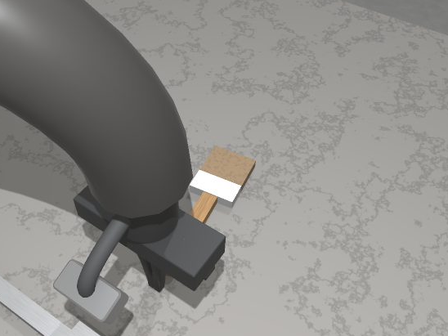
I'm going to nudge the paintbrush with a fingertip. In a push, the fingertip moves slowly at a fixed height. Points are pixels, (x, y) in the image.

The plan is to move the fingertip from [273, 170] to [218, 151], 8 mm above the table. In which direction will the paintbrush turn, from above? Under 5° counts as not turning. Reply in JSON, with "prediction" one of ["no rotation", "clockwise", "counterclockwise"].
{"prediction": "counterclockwise"}
